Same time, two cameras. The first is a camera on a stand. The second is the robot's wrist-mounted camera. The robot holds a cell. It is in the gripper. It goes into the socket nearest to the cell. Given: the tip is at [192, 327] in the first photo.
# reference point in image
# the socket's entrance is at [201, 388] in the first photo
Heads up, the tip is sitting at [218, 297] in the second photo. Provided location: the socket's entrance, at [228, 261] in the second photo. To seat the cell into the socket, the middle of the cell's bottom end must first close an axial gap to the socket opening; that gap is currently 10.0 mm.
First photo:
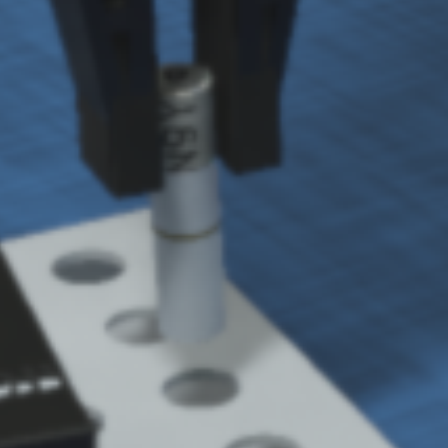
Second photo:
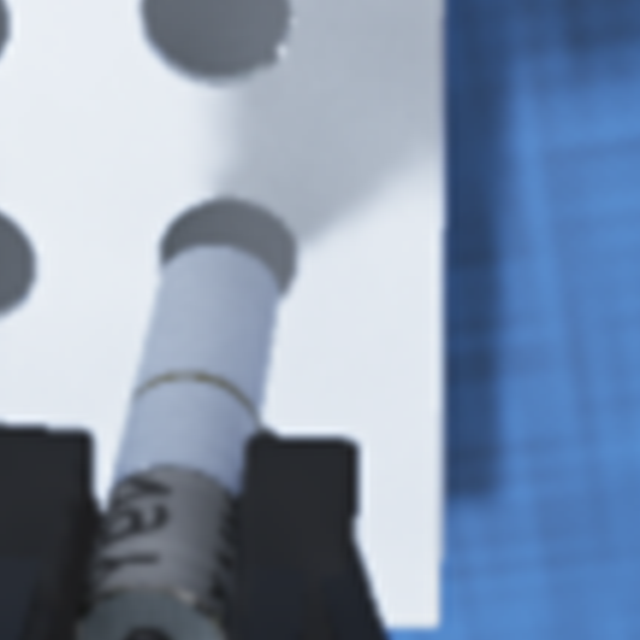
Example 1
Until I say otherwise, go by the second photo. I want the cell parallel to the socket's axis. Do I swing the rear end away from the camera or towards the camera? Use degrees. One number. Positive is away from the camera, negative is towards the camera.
-3

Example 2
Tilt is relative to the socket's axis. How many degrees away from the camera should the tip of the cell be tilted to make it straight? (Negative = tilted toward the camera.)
3°

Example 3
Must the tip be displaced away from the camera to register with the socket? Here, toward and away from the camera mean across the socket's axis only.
Yes

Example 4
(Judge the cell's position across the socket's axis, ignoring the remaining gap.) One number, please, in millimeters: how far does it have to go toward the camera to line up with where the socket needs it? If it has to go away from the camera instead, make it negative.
-2.1 mm

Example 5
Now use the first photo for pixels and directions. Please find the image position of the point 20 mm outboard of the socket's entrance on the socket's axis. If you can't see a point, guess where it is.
[195, 276]

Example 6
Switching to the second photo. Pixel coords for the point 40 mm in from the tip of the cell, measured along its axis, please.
[157, 606]

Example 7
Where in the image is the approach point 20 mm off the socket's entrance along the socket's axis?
[210, 382]

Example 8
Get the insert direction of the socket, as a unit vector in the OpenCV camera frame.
[0.04, -0.58, 0.81]

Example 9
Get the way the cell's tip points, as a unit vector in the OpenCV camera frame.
[0.08, -0.61, 0.79]

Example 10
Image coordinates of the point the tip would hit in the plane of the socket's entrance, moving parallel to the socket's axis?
[226, 240]

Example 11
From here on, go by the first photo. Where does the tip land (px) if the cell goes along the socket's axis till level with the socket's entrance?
[195, 382]
